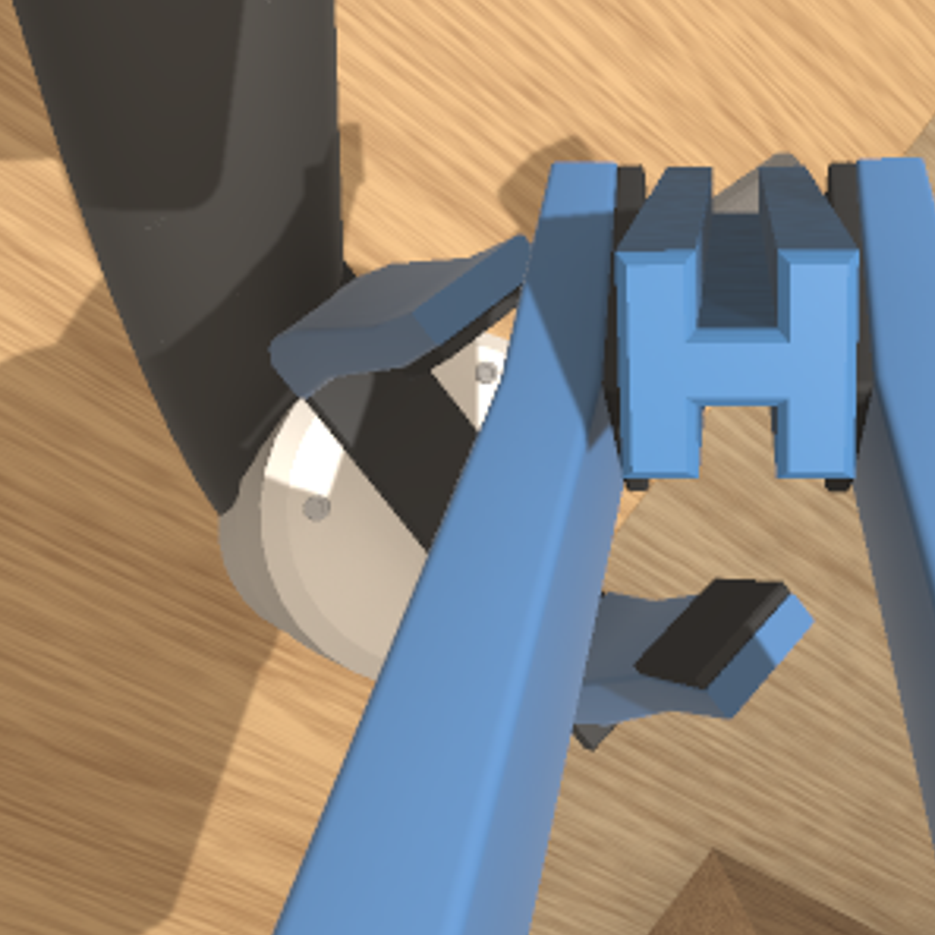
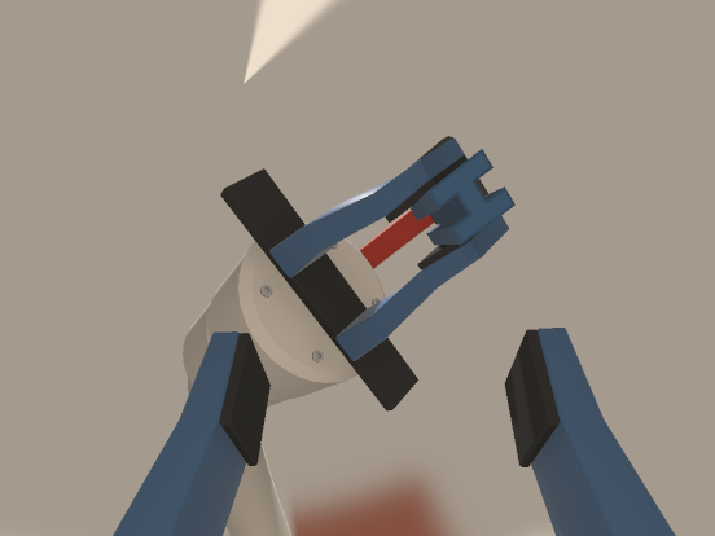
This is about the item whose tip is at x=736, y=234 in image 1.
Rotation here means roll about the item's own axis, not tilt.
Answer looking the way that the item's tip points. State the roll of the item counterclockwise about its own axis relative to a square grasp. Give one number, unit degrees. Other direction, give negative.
0
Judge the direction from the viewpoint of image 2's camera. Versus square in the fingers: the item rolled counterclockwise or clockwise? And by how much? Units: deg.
0 degrees
